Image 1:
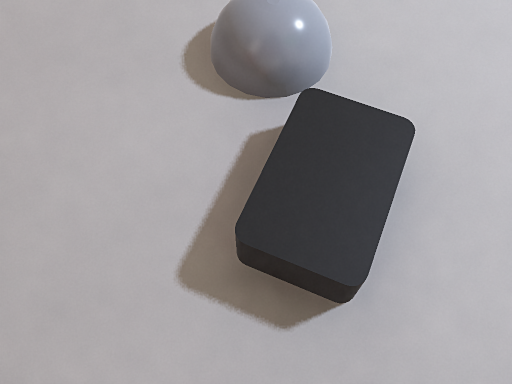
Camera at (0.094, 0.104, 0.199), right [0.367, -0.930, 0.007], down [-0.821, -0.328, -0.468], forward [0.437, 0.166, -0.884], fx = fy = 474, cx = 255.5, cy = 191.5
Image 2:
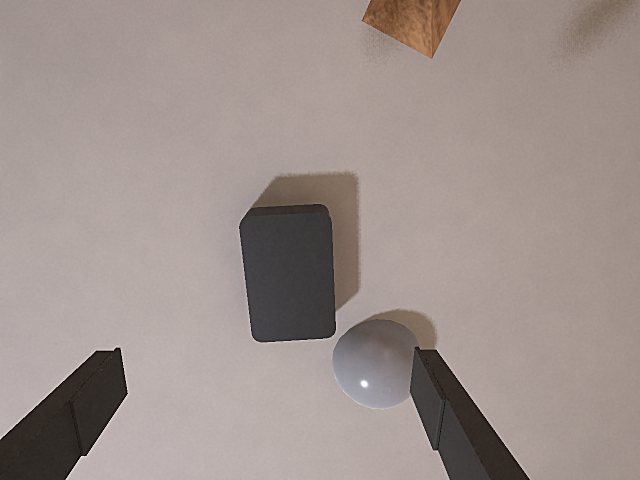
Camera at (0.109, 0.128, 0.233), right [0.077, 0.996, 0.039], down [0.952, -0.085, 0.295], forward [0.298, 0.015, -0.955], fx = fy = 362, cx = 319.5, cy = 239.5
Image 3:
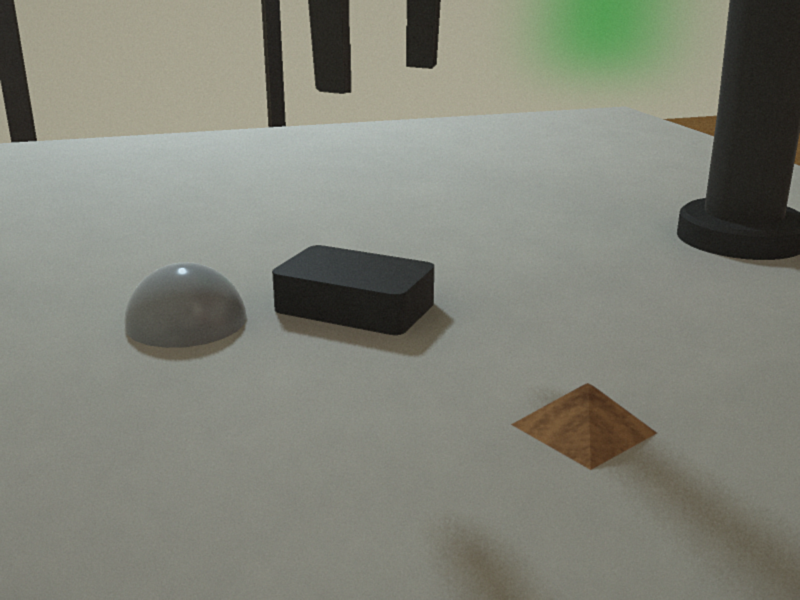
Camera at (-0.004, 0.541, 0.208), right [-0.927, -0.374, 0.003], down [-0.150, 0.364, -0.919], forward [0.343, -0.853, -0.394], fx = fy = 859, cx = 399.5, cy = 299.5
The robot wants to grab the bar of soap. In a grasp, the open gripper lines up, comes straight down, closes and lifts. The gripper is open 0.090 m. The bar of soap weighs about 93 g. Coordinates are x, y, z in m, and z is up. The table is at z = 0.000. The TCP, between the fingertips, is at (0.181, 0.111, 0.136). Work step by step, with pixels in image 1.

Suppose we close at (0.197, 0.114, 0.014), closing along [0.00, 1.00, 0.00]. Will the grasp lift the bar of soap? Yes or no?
Open fingertips: (224, 156) and (417, 223)
Their height above the table: 0.014 m
Way in: clear.
The fingers overlap it by 0.011 m from their tips.
Width at the pads: 0.054 m
Once gripped, the pads press on it head-on.
Weight: about 93 g
Center of mass: (326, 189), 0.002 m horizontally from the middle of where it's gripped
The pads can hold that.
Answer: Yes
